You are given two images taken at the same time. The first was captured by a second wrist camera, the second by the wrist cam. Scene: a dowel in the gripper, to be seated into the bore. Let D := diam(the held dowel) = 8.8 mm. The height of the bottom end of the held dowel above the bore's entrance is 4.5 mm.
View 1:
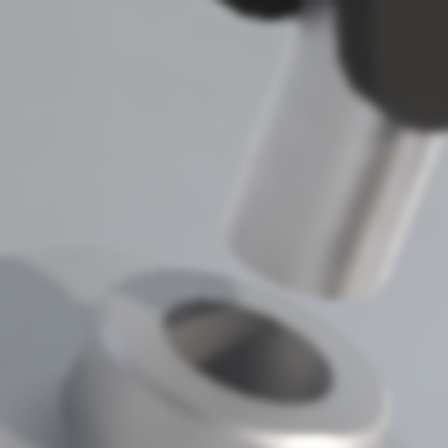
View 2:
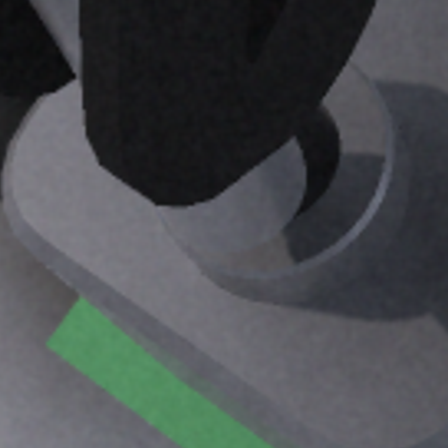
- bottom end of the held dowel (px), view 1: (304, 250)
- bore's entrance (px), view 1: (249, 350)
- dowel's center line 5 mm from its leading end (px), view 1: (336, 167)
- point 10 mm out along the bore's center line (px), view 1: (326, 176)
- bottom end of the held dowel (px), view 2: (231, 182)
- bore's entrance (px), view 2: (267, 153)
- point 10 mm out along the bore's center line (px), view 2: (220, 87)
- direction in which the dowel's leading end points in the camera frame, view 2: [0.22, 0.50, 0.84]
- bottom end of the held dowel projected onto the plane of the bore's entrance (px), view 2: (252, 208)
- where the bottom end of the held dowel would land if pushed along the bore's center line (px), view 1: (271, 325)
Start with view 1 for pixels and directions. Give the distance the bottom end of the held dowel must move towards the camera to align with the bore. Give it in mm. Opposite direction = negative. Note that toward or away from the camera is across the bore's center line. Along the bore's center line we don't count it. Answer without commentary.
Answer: 4
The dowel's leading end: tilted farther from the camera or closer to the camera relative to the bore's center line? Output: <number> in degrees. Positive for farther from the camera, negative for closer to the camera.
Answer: 5
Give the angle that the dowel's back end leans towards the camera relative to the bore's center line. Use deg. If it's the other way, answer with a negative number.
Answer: 5
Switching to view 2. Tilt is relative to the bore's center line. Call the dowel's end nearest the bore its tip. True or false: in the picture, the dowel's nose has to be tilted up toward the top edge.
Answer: True
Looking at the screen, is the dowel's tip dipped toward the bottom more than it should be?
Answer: Yes
